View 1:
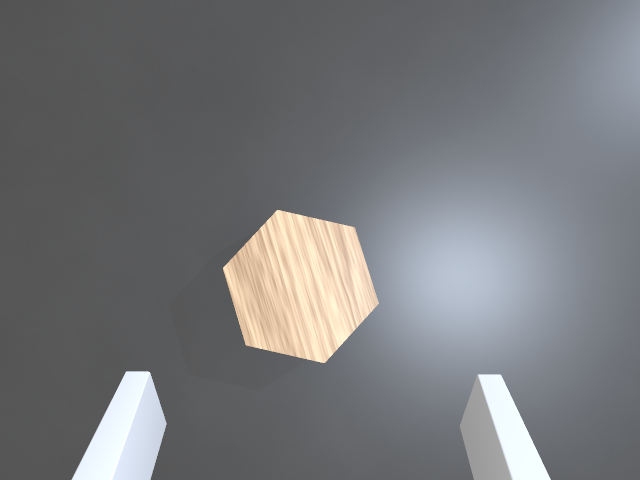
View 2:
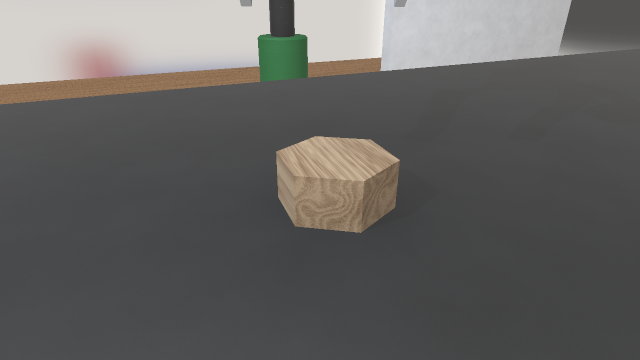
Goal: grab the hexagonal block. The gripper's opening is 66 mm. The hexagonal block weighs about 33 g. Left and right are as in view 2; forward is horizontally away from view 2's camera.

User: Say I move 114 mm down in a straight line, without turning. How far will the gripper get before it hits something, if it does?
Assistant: About 88 mm
